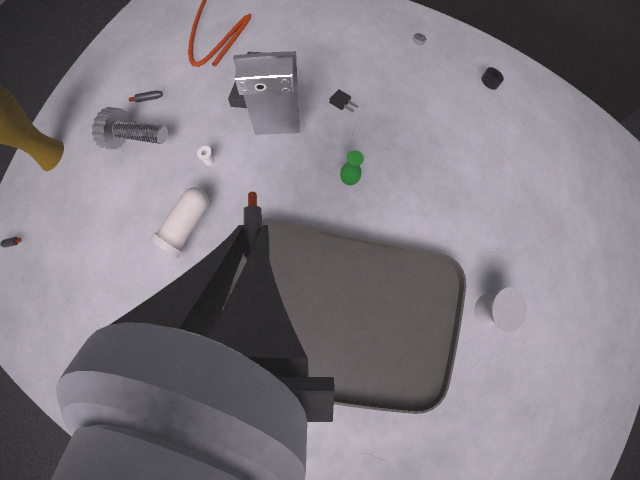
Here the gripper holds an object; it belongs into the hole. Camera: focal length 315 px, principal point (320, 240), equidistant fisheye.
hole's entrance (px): (260, 87)
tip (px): (252, 192)
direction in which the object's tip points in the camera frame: [-0.08, -0.96, 0.26]
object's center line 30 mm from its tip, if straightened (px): (251, 239)
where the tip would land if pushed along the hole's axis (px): (258, 87)

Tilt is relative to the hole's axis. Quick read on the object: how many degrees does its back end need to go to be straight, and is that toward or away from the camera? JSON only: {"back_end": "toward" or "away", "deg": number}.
{"back_end": "away", "deg": 3}

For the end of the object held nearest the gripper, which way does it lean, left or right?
right

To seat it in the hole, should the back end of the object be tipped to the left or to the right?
left

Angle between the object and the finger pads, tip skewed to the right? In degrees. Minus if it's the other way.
-5
